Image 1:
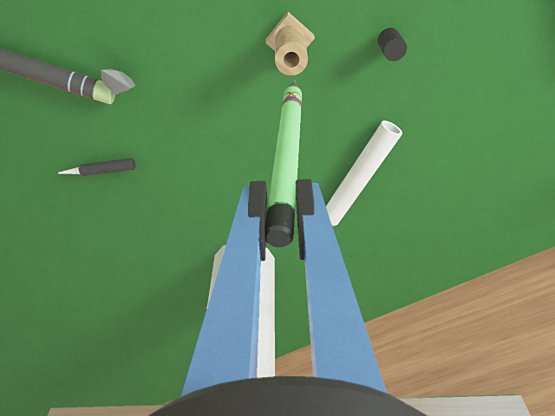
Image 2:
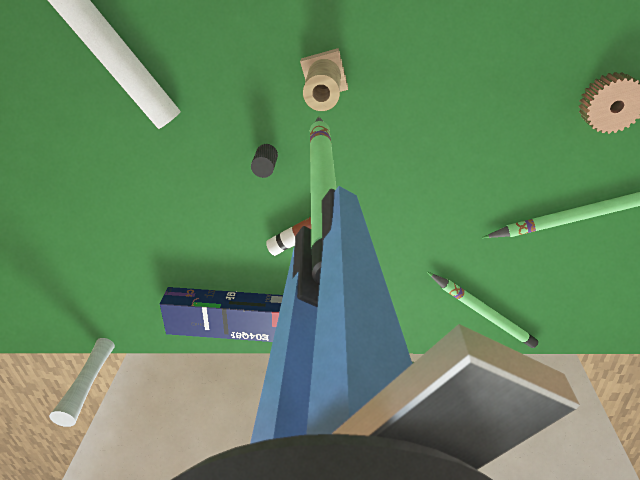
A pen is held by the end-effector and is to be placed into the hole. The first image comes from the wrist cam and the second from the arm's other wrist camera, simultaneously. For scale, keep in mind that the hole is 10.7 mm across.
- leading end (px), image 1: (294, 80)
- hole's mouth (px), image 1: (291, 59)
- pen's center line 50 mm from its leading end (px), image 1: (290, 118)
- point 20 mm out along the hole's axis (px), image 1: (292, 72)
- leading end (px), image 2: (318, 117)
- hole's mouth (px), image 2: (321, 93)
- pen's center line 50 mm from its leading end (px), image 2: (321, 154)
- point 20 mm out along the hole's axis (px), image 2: (319, 104)
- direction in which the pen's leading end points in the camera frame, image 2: [-0.03, -0.54, 0.84]
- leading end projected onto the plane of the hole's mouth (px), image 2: (322, 95)
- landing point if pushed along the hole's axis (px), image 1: (292, 57)

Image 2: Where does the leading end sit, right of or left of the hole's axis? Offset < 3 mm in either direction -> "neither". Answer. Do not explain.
neither

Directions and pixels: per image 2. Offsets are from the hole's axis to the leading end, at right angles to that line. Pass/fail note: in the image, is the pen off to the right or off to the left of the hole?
Off to the right

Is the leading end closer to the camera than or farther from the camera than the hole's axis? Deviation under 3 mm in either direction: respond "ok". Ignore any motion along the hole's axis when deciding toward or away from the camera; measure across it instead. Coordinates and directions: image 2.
ok

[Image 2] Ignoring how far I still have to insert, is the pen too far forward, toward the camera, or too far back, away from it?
It's too far back.

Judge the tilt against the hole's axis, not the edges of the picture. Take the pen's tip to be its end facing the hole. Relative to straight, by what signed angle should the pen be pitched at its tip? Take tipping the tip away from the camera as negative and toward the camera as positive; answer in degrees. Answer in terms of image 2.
+3°

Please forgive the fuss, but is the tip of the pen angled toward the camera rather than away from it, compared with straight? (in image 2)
No
